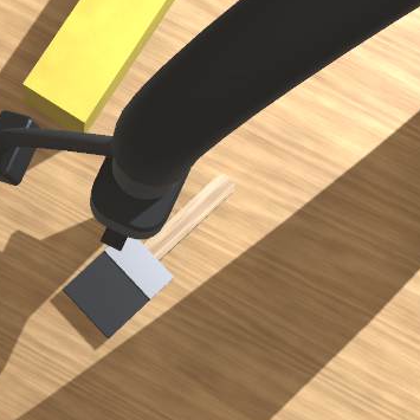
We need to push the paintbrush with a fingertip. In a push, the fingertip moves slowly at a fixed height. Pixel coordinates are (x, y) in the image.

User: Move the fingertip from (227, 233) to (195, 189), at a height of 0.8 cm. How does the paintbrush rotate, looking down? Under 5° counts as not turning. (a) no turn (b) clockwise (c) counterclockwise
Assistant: c
